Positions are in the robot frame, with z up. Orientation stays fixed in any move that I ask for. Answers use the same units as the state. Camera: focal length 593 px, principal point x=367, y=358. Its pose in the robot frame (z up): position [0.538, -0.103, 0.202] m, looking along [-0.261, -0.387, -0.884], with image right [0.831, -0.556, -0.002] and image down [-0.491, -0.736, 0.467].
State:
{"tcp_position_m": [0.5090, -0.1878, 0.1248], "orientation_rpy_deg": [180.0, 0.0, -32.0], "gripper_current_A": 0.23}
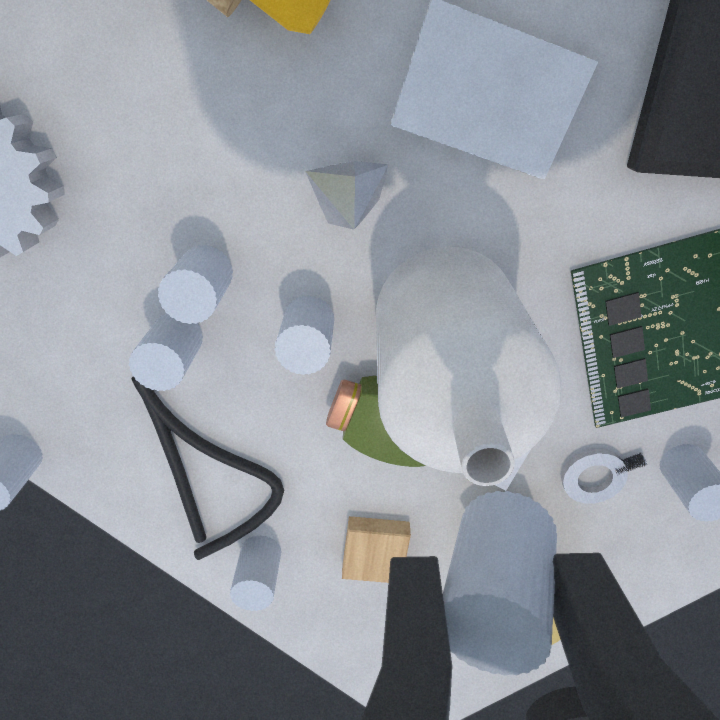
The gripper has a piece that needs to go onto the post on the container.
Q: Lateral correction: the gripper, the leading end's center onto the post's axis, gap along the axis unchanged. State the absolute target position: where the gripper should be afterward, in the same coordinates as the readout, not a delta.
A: [0.5081, -0.1897, 0.1248]

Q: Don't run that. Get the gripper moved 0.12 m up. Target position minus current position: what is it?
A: [0.0000, 0.0000, 0.1200]
